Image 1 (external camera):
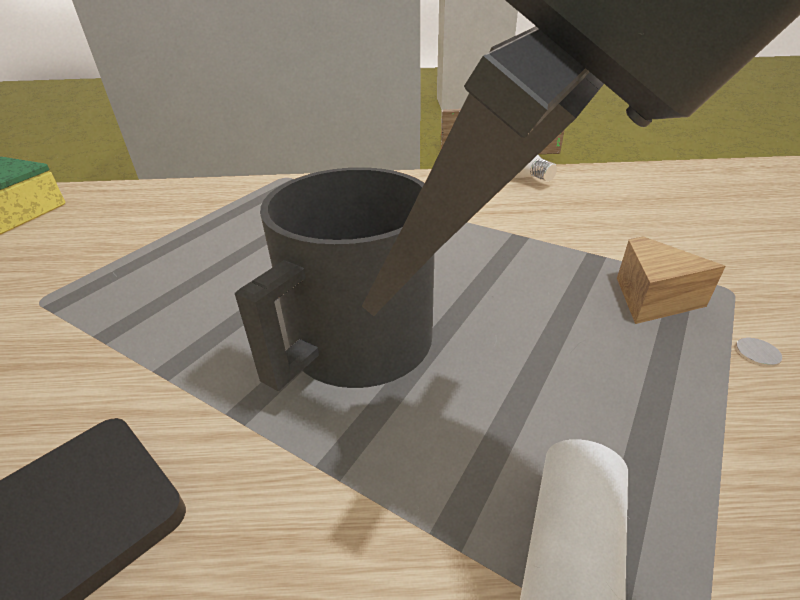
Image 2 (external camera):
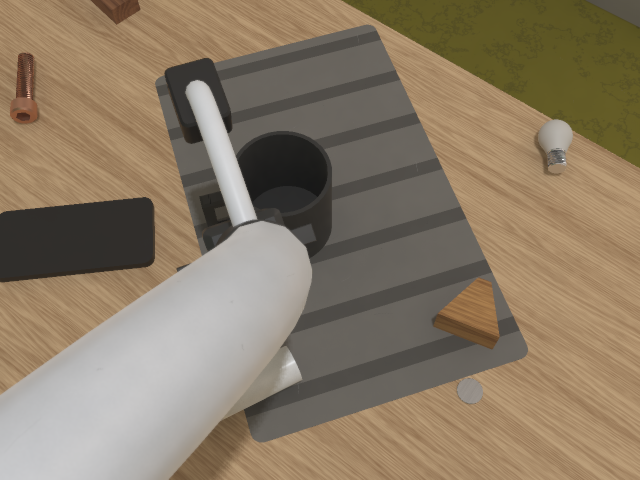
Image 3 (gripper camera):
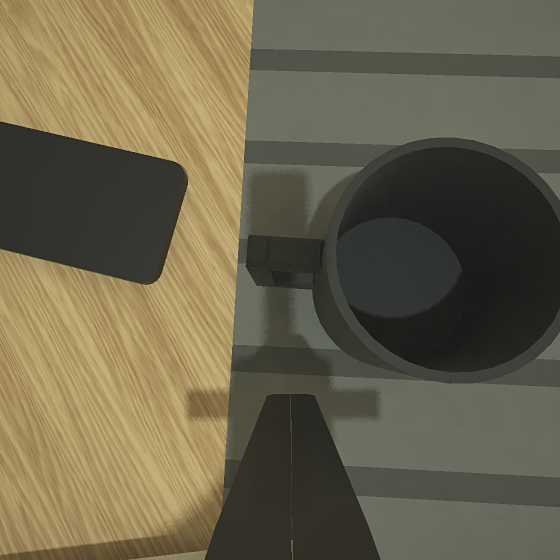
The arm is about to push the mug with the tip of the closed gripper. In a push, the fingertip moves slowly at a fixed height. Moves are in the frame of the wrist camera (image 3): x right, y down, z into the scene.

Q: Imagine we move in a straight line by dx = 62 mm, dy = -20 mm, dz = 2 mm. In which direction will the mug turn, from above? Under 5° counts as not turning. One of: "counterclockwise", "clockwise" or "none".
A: counterclockwise
